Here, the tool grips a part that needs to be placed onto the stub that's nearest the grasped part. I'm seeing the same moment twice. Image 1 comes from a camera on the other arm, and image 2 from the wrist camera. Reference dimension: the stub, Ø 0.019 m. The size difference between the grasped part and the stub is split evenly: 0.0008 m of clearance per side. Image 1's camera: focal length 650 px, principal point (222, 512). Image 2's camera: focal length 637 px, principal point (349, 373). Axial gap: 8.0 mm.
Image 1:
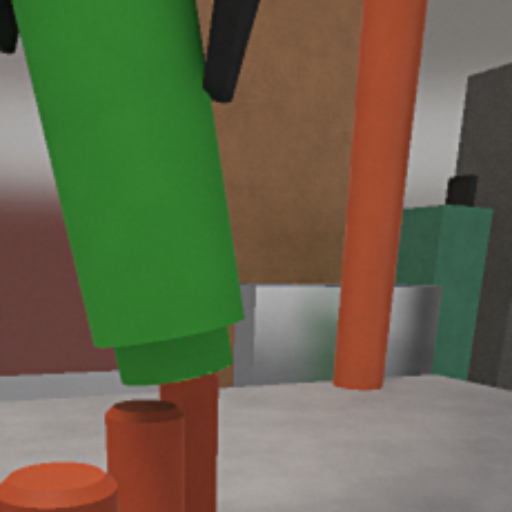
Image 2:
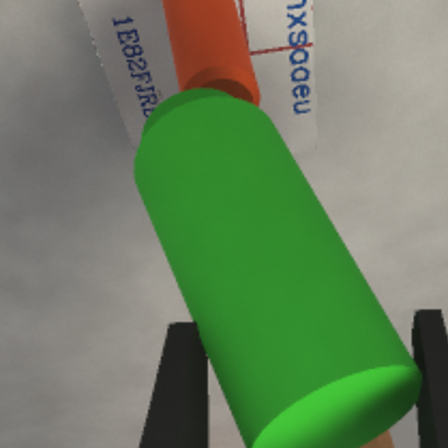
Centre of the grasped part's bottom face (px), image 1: (177, 372)
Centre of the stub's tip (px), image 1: (145, 405)
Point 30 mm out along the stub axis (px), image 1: (142, 270)
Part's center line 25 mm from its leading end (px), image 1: (155, 258)
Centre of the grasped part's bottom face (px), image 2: (196, 137)
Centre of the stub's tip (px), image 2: (222, 105)
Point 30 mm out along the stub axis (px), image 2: (244, 198)
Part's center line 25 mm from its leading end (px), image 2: (233, 210)
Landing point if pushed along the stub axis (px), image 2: (192, 114)
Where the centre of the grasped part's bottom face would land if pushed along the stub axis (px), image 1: (177, 406)

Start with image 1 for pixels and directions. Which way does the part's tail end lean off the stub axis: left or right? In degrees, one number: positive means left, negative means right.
11

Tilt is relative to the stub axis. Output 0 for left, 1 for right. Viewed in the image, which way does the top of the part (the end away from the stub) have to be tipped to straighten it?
1

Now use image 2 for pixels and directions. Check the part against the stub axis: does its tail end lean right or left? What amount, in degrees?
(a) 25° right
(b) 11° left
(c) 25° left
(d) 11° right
d

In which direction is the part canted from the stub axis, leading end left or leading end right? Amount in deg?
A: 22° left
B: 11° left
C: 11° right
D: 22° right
B
